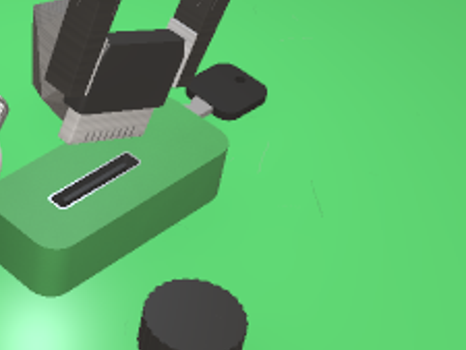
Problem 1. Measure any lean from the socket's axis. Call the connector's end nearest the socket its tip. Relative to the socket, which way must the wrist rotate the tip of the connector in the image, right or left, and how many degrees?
Right, 12 degrees

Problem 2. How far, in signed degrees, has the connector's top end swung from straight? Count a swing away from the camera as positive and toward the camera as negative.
+17°

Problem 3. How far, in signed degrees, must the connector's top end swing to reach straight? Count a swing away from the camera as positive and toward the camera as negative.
-17°

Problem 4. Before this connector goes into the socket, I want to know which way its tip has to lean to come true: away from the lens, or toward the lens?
Away from the lens

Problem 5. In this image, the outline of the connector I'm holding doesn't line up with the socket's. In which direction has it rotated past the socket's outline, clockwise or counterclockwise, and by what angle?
Clockwise, 5°.

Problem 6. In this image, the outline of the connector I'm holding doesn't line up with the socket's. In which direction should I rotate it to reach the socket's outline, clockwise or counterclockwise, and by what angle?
Counterclockwise, 5°.

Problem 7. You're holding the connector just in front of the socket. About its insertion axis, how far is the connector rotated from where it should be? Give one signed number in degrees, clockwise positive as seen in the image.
+5°
